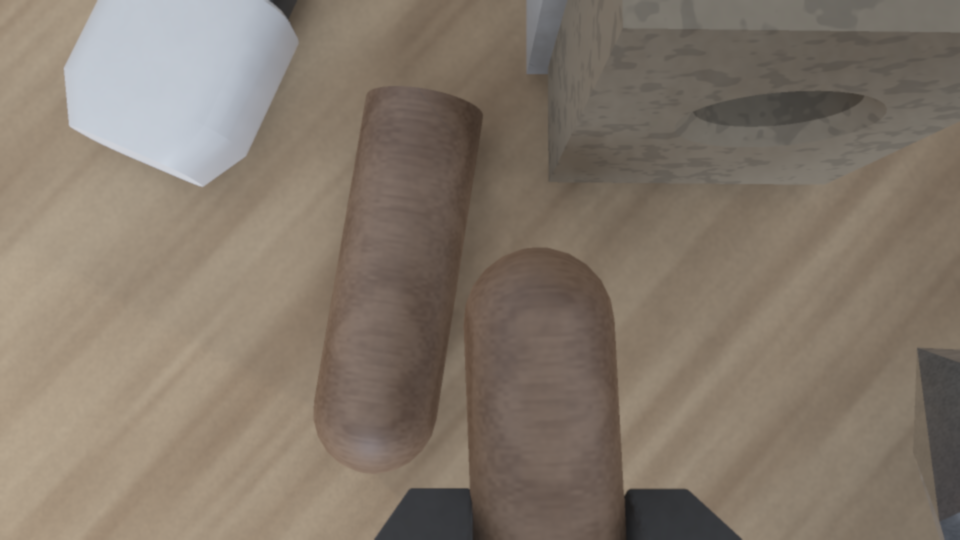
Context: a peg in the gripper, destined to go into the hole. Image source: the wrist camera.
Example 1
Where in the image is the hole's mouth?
(776, 122)
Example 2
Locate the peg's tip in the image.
(535, 249)
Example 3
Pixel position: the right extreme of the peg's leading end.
(549, 248)
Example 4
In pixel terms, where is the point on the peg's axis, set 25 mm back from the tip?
(546, 499)
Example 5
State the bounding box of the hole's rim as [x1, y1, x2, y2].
[693, 97, 865, 142]
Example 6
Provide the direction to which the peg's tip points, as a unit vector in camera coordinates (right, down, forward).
[-0.04, -1.00, 0.09]
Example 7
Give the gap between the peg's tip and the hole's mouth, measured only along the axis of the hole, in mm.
12.2 mm
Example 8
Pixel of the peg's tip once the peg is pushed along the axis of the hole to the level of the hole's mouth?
(535, 132)
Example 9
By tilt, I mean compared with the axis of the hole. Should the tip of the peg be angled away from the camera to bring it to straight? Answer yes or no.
yes
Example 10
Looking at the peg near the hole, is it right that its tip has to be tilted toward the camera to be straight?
No
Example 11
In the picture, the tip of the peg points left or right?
left
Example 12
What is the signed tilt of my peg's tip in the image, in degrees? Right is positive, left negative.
-2.3°
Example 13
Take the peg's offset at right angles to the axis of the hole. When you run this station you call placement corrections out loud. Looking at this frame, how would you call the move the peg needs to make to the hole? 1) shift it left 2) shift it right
2
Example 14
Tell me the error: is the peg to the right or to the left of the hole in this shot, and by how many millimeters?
To the left, 23.9 millimeters
